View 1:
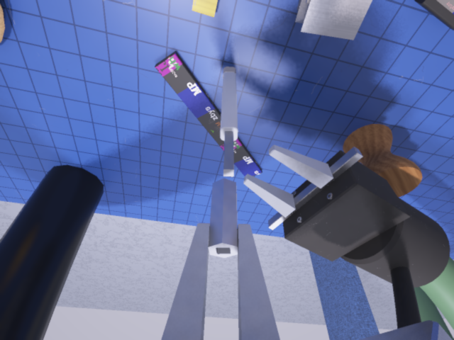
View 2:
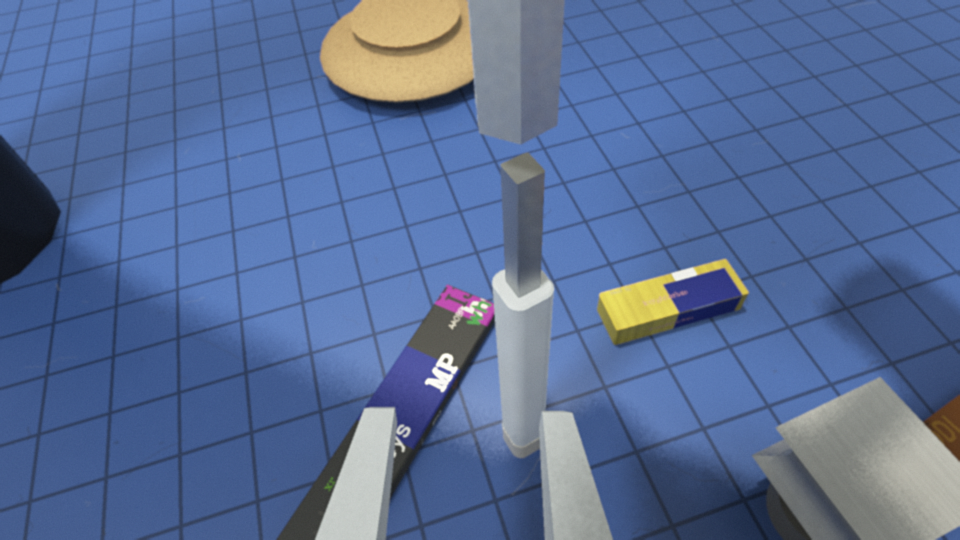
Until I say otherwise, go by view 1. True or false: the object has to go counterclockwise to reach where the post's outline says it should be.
False.

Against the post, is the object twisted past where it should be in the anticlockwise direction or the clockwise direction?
anticlockwise

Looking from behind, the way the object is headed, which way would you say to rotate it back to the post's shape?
Clockwise.

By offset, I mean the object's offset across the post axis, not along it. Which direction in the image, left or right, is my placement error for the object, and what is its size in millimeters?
Left, 2.1 mm

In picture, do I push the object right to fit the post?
Yes

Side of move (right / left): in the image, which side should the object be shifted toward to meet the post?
Right
